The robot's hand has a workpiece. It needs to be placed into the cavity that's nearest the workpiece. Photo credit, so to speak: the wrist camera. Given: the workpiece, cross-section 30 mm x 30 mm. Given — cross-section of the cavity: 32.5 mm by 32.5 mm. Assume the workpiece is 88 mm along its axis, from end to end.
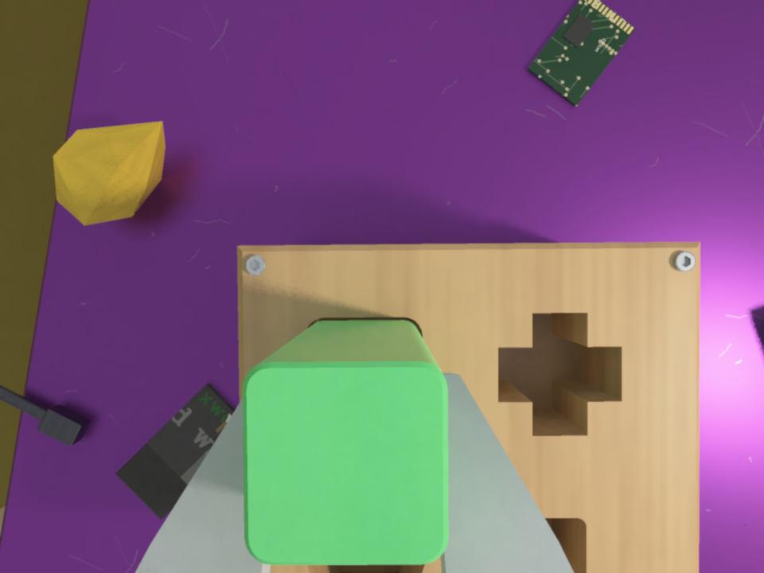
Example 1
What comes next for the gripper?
It's lined up and straight, so slide it straight in.
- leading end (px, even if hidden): (363, 374)
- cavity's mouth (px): (364, 376)
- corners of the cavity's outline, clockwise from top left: (304, 317), (422, 316), (423, 434), (306, 434)
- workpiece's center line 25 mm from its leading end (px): (360, 390)
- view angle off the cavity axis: 9°
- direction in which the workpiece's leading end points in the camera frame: [0.01, -0.03, 1.00]

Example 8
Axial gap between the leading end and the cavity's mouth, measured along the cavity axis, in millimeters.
Hard to tell when looking along the axis: about 0 to 14 mm. A look from the side would help.
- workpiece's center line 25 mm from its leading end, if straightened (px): (361, 390)
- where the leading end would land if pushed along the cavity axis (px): (363, 374)
